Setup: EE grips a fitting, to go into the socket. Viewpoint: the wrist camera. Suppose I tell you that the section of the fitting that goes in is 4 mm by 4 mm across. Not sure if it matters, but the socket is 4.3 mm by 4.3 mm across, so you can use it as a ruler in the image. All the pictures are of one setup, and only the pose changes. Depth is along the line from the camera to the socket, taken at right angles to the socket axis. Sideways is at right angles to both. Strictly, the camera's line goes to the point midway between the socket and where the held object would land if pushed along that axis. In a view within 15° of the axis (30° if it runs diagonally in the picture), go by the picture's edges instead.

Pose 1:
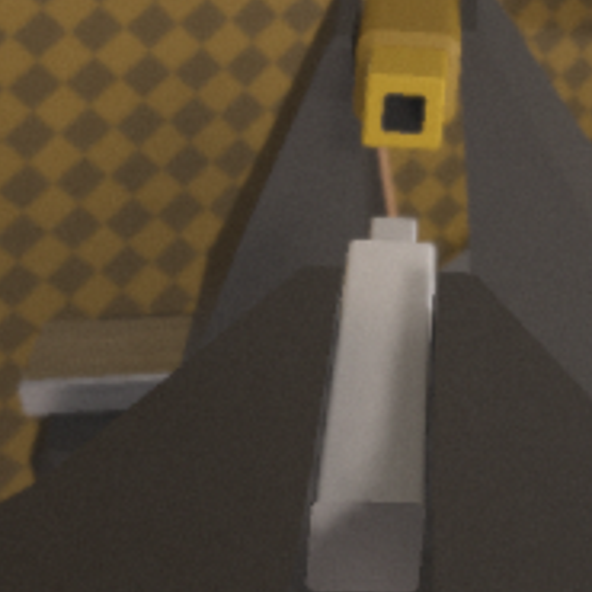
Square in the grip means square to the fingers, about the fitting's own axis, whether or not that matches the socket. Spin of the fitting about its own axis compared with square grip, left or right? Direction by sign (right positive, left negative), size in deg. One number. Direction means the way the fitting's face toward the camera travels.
0

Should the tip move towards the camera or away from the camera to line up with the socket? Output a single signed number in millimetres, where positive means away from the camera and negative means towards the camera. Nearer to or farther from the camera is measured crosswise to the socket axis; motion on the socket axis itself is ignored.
0

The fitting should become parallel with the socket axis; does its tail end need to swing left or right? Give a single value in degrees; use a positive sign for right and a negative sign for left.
0

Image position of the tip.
(392, 237)

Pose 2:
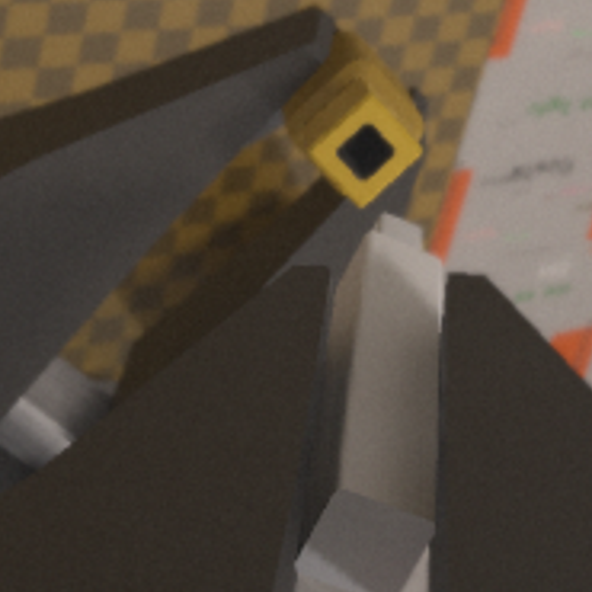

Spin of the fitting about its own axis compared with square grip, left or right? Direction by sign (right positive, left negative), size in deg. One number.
+21

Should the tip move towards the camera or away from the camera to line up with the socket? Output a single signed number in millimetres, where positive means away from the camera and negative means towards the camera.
-3

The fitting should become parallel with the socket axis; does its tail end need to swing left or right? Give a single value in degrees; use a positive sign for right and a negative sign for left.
+13

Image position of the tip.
(392, 237)

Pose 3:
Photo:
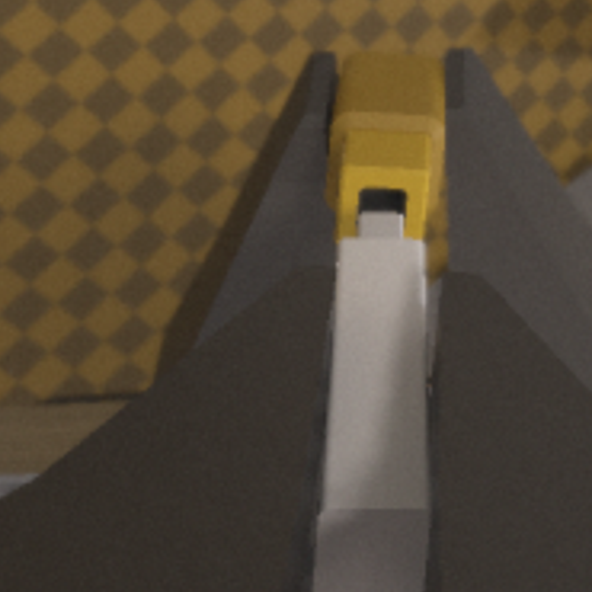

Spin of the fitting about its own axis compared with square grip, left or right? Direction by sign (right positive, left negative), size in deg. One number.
0

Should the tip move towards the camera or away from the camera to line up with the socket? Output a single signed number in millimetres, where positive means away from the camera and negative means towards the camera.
+2

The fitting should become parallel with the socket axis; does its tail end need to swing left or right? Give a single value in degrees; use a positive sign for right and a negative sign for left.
-2

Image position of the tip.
(379, 232)

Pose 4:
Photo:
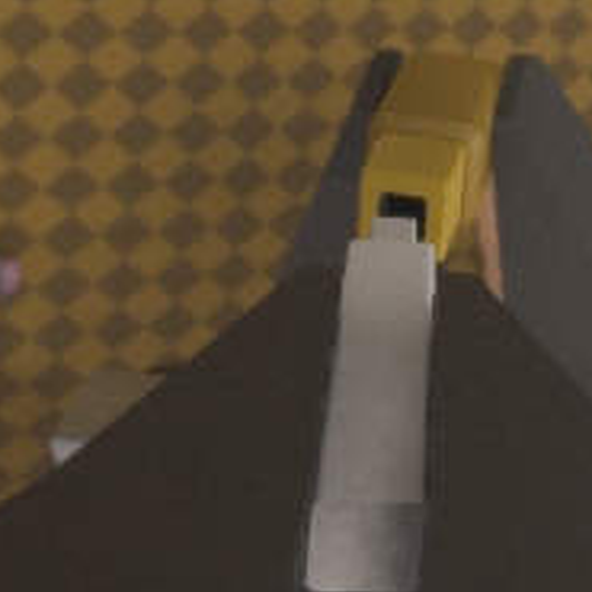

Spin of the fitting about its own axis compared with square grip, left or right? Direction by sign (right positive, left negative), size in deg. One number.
0

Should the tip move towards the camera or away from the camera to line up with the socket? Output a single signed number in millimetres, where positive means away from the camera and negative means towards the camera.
0

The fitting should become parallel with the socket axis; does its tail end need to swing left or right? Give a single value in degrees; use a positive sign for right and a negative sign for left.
-10

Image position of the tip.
(392, 237)
